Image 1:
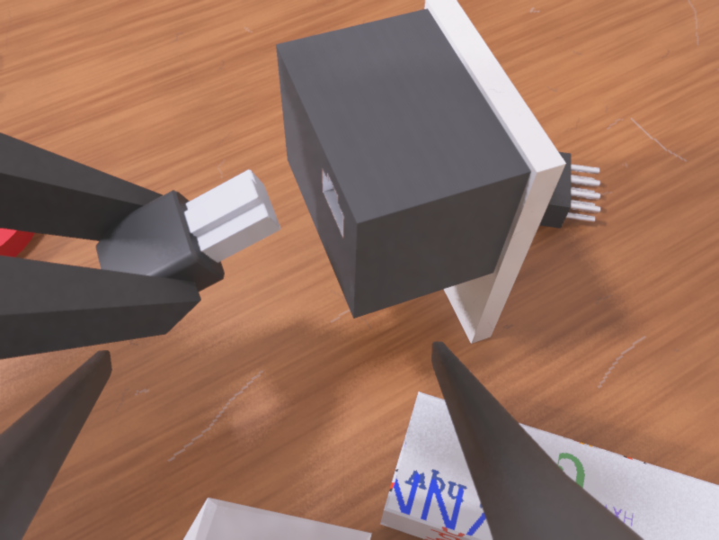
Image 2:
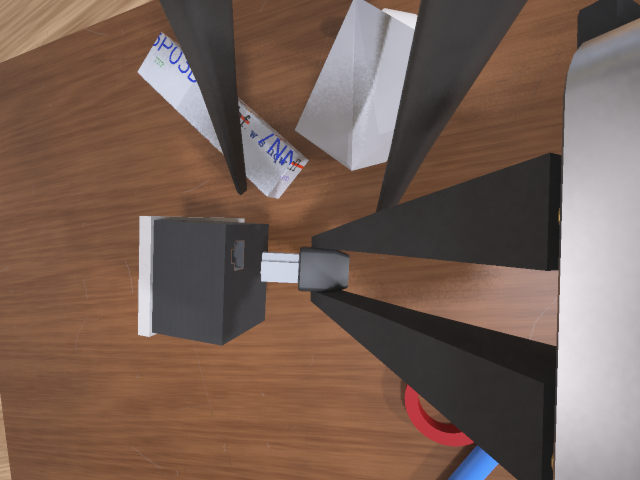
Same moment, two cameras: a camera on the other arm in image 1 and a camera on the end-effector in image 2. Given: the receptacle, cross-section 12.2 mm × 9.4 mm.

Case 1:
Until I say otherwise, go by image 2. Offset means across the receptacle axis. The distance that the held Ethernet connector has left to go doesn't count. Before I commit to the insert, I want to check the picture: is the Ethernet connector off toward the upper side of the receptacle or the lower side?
It's off toward the lower side in the picture.
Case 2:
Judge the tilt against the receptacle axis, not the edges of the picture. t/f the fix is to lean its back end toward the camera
true
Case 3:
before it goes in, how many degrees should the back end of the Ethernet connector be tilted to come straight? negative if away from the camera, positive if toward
+21°
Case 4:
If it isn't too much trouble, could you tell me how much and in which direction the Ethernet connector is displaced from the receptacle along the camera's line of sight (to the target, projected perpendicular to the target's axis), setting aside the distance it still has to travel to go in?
2.6 mm toward the camera
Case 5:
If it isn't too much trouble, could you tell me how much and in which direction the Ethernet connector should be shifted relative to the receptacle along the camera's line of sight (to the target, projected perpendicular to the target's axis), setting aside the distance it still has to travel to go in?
2.6 mm away from the camera
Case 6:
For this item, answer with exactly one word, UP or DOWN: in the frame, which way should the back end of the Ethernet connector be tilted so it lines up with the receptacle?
DOWN
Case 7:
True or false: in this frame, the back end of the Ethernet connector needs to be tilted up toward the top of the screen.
False
